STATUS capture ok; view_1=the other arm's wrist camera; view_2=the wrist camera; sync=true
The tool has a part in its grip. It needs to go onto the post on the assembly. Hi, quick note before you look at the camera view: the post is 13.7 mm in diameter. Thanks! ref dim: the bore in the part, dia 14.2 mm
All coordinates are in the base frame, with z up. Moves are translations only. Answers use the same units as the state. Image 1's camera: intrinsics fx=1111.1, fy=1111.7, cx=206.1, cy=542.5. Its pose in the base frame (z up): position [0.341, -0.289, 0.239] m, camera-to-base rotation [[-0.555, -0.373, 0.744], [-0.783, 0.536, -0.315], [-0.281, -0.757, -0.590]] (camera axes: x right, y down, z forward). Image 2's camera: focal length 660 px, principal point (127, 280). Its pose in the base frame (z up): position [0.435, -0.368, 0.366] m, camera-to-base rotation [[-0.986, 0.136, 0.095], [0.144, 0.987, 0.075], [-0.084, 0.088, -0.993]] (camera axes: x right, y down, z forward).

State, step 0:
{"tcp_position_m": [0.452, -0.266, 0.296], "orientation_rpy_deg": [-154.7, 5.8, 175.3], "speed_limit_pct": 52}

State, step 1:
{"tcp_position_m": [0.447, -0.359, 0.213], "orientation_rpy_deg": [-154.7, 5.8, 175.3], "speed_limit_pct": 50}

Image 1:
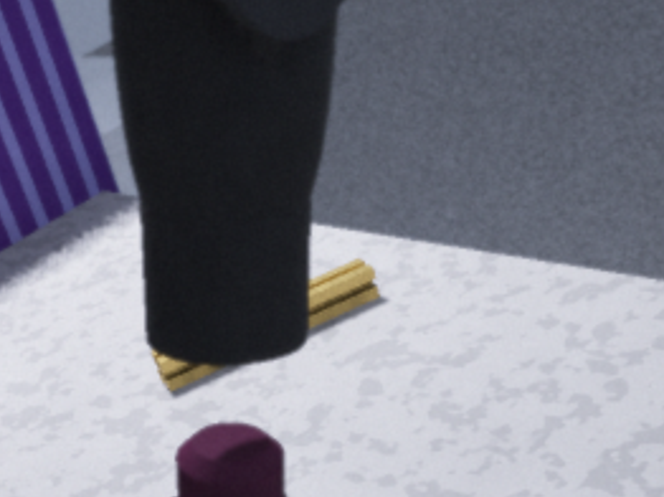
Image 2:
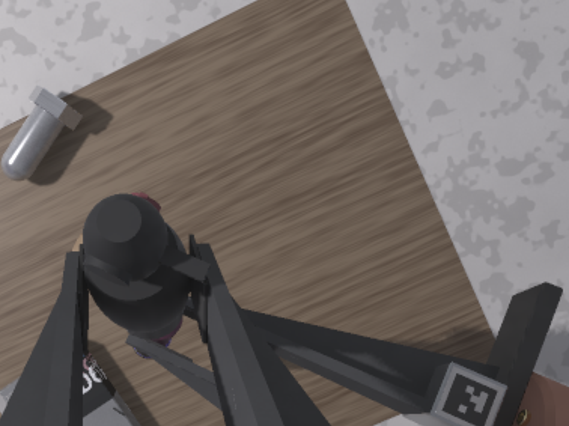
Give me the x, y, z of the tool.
[0.447, -0.359, 0.213]
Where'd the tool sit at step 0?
[0.452, -0.266, 0.296]
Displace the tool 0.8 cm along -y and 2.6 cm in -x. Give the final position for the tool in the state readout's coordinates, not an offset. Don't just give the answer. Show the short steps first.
Now at [0.447, -0.359, 0.213]
Move by [-0.026, -0.008, 0.000]
x: 0.447 - 0.026 = 0.421
y: -0.359 - 0.008 = -0.367
z: 0.213 + 0.000 = 0.213
Answer: [0.421, -0.367, 0.213]
